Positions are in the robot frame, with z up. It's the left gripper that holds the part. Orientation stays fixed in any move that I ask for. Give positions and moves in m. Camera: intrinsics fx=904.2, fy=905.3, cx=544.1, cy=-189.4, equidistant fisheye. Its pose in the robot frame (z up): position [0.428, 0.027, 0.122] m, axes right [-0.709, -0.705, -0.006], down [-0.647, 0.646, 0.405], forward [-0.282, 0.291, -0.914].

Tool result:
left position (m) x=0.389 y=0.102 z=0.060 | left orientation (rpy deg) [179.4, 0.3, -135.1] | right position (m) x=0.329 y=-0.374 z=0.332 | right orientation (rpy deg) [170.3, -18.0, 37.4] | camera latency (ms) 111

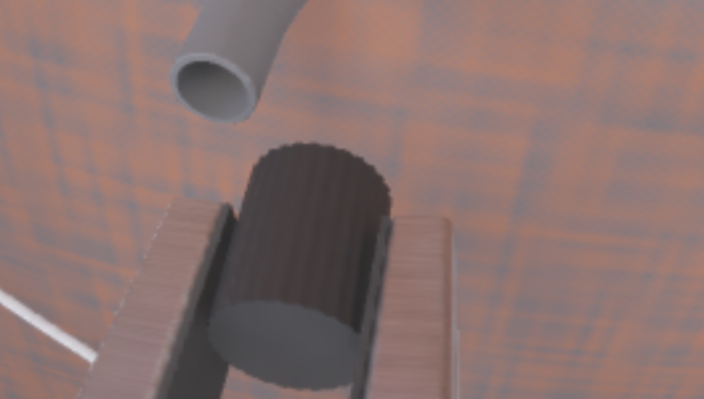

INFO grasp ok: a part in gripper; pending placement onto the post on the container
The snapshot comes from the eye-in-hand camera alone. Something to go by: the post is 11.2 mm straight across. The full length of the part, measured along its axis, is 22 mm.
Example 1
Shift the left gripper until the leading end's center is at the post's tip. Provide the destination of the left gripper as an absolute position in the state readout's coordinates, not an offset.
x=0.405 y=0.104 z=0.054
